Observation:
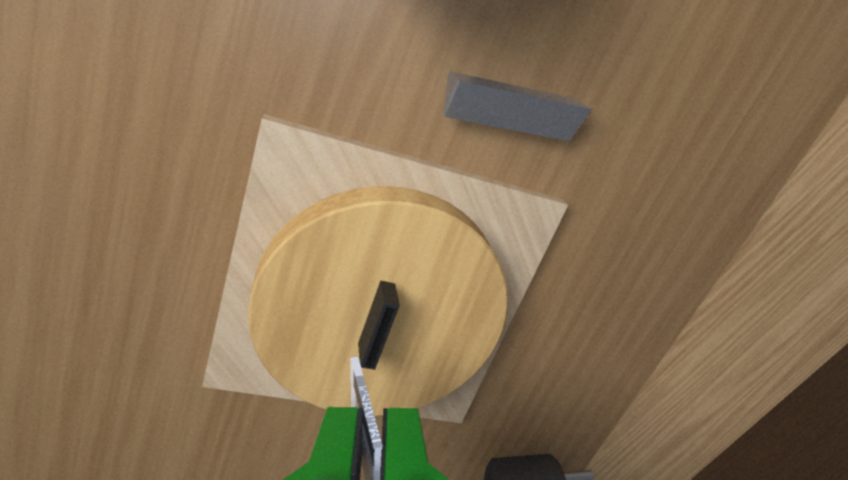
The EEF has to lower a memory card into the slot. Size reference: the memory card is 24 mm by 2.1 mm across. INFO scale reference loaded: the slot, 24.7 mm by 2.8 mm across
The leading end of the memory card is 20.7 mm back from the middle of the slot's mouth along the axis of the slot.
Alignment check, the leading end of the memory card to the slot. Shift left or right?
right

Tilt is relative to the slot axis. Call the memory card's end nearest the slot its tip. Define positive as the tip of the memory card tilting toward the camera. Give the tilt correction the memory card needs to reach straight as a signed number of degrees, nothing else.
-3

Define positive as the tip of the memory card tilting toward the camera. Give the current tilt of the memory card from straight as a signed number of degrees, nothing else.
3

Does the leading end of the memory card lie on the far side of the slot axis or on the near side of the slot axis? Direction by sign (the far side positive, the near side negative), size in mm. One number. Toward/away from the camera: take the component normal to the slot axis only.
0.8

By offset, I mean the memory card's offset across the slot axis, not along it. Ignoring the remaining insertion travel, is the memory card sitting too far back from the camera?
Yes.

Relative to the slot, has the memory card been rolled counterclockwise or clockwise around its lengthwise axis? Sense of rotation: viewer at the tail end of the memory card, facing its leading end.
counterclockwise

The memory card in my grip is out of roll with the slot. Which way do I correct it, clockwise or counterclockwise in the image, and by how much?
Clockwise, by 16°.

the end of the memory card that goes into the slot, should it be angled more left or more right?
right

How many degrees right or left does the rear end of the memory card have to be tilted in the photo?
7° left.
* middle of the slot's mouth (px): x=379, y=338
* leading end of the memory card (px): x=354, y=387
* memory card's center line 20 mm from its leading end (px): x=367, y=441
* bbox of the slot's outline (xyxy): [364, 306, 395, 367]
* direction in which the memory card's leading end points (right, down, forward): [-0.28, -0.50, 0.82]
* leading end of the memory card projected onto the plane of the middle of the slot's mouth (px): x=351, y=343
